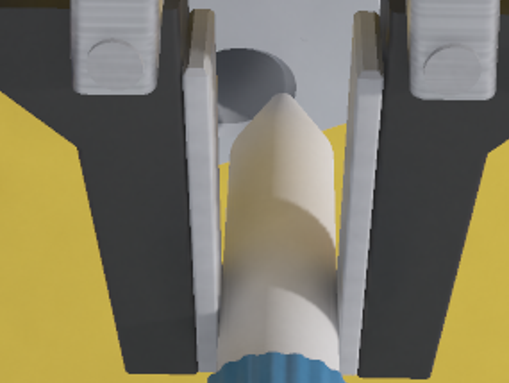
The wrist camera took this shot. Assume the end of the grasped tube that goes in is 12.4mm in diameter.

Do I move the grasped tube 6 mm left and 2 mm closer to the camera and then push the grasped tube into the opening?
No. Swing the grasped tube's rear end 7° right and 12° farther from the camera, pivoting on its tip. Then make that move, and guide it straight in.
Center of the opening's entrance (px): (234, 94)
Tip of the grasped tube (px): (282, 103)
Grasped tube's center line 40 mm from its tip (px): (278, 335)
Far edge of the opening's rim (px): (241, 129)
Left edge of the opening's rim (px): (183, 103)
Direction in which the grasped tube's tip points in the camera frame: [0.02, -0.74, 0.68]
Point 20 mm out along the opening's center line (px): (254, 221)
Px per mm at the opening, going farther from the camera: 5.7
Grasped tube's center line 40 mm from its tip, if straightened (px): (331, 375)
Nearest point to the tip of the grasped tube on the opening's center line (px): (235, 97)
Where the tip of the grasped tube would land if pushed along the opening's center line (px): (282, 100)
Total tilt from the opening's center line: 13°
